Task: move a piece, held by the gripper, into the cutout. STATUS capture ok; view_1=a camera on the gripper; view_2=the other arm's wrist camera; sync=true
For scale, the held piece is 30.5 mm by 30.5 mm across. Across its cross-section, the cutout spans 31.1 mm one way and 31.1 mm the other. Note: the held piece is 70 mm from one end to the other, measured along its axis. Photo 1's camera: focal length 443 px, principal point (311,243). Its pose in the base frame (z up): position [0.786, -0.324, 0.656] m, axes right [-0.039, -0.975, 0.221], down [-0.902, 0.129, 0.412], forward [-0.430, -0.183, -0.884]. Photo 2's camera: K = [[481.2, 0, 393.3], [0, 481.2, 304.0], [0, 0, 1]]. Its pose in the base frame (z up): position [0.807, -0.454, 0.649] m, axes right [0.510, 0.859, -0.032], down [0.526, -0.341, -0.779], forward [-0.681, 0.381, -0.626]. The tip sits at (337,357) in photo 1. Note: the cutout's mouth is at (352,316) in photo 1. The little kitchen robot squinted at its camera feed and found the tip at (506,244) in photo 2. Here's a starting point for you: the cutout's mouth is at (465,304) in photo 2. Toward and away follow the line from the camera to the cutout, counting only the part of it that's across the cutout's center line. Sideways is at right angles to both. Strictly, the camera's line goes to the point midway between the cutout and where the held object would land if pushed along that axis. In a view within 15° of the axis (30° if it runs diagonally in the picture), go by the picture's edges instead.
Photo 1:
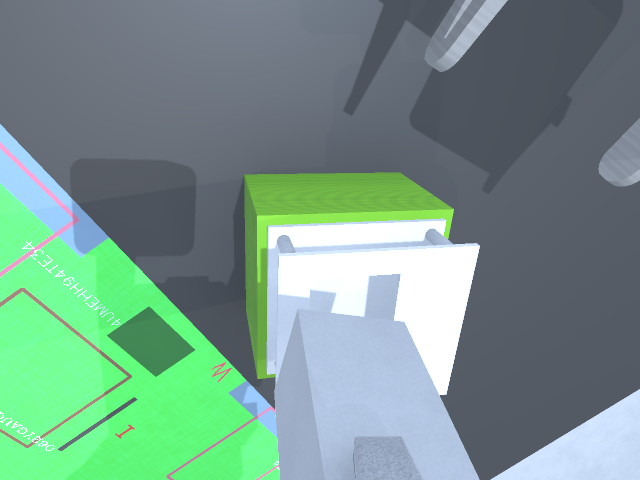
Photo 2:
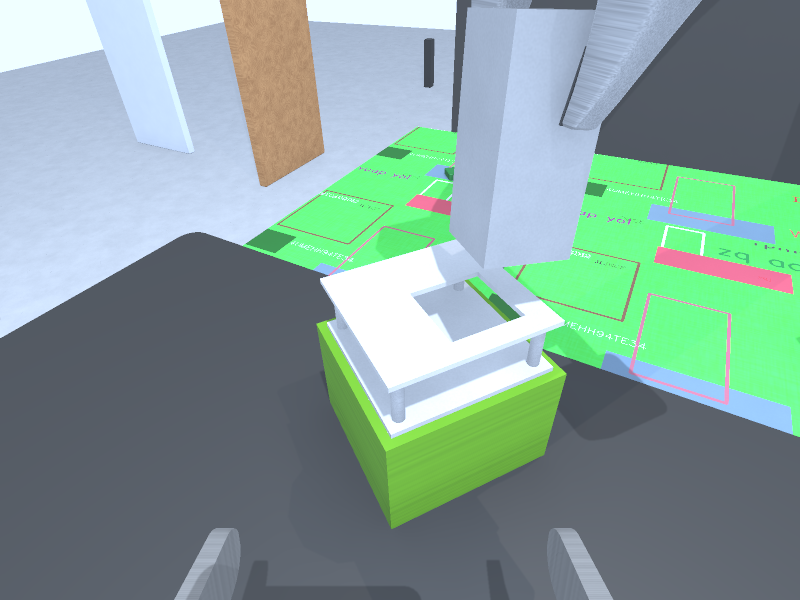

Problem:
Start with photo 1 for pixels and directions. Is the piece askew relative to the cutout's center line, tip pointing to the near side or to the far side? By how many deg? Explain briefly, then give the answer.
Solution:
Tip at (337,357)
20 mm back along its center line: (351,415)
If it were straight, that would be at (359,409)
The difference has a component of 2.1 px to the far side
At about 2.86 px/mm, that's 2.1 / 2.86 = 0.7 mm
Its rear end leans asin(0.7 / 20) = 2° that way, so its tip points to the near side
Answer: 2 degrees to the near side
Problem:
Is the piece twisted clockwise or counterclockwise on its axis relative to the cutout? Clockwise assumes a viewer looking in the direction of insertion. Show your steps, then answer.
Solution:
Across its tip, its midline runs from (285,352) to (386,362)
Matched to the cutout, that would run from (284,359) to (389,355)
So it's rolled about 10° clockwise
Answer: Clockwise
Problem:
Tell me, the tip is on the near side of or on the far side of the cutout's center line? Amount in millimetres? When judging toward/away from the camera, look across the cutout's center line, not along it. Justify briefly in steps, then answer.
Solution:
Photo 1: tip at (337,357), cutout at (352,316)
Photo 2: tip at (506,244), cutout at (465,304)
Let g be the gap along the axis, d the offset away from photo 1's camera, and s the offset to the right in photo 1
s ≈ -9.8 mm
In photo 1 it looks 8.0 mm out along the axis: 0.62 g + 0.78 d + 0.04 s = 8.0
In photo 2 it looks 12.2 mm across the axis (right is positive): -0.87 d - 0.49 s = 12.2
Solving: g = 24.2 mm, d = -8.5 mm
Answer: 8.5 mm to the near side
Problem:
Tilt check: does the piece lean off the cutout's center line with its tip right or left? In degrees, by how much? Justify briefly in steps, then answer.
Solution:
Tip at (337,357)
20 mm back along its center line: (351,415)
If it were straight, that would be at (359,409)
The difference has a component of 9.8 px left
At about 4.07 px/mm, that's 9.8 / 4.07 = 2.4 mm
Its rear end leans asin(2.4 / 20) = 7° that way, so its tip points right
Answer: 7 degrees right
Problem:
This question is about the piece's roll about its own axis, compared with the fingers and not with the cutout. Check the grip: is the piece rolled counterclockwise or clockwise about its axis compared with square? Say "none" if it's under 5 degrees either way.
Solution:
Clockwise
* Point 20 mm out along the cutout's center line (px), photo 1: (372,353)
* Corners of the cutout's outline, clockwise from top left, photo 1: (310,279), (400,273), (389,348), (306,357)
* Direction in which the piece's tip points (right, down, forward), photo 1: [-0.12, -0.49, 0.86]
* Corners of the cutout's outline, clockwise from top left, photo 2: (409,293), (477,271), (525,315), (451,342)
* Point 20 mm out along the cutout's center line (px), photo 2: (469,259)
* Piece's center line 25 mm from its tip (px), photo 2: (516,173)
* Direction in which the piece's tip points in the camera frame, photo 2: [-0.02, 0.85, 0.53]
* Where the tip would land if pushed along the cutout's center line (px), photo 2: (498,299)
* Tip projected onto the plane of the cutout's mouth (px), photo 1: (317,311)
